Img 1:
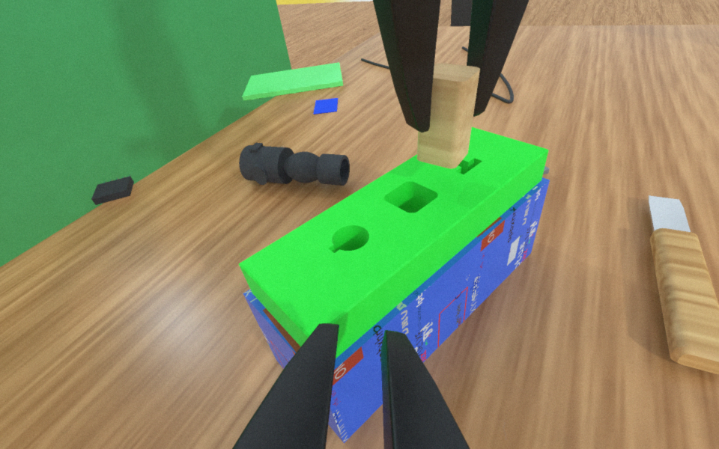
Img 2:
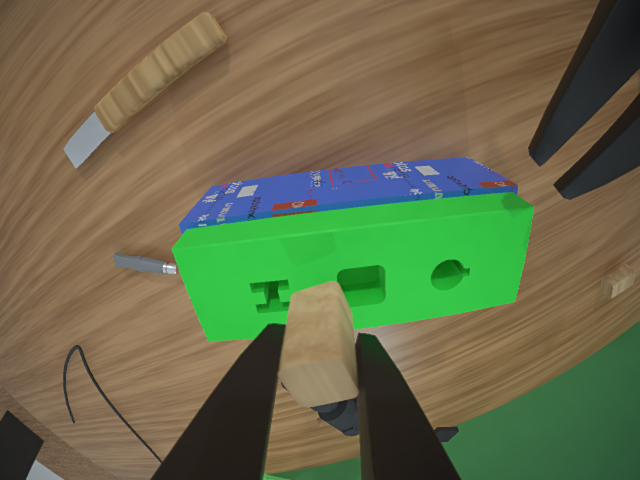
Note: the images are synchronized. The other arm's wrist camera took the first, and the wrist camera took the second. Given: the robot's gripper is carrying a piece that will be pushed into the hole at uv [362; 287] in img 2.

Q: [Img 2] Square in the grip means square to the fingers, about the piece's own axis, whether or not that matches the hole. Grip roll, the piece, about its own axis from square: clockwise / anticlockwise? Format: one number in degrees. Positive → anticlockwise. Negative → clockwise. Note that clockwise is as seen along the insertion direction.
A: 29
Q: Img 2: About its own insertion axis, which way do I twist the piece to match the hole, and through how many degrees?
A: Clockwise, through 15 degrees.
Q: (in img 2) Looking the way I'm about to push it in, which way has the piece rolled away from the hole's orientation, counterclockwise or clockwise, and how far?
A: Counterclockwise, 15°.
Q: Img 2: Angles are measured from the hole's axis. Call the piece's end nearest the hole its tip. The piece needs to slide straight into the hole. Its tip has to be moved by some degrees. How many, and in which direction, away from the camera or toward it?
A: 2 degrees, toward the camera.
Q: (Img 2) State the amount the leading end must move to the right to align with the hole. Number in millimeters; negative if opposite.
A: 13.9
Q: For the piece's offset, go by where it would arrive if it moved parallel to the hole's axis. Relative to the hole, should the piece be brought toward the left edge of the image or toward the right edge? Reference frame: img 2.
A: It should be brought toward the right edge.
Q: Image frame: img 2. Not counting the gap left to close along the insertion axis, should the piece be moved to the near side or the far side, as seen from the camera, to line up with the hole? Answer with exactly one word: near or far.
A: far
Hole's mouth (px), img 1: [410, 196]
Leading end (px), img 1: [442, 155]
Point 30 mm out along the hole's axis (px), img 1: [408, 125]
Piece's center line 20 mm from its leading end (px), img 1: [447, 104]
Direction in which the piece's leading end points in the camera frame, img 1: [0.06, 0.77, 0.64]
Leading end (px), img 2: [321, 306]
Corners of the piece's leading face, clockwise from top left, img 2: [288, 294], [337, 278], [354, 318], [308, 331]
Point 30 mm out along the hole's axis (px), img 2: [375, 349]
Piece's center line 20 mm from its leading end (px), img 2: [320, 352]
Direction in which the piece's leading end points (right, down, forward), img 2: [0.03, -0.43, 0.90]
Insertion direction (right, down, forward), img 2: [-0.02, -0.45, 0.89]
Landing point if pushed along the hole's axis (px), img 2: [320, 282]
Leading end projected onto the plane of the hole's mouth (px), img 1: [441, 184]
